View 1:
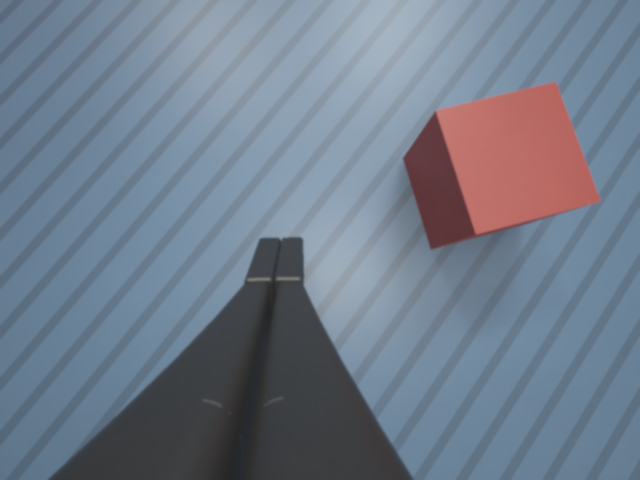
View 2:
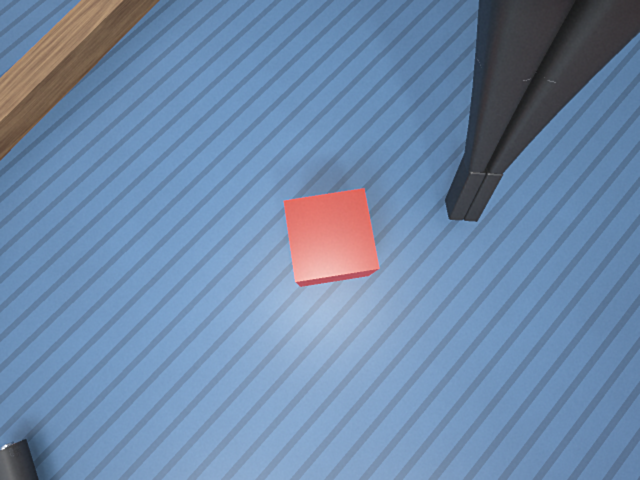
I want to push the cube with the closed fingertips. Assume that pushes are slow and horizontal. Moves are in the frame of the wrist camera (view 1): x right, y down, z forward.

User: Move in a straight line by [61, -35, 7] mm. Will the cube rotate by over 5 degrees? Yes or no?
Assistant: Yes

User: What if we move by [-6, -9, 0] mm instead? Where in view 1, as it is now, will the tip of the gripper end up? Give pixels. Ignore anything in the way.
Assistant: [266, 233]
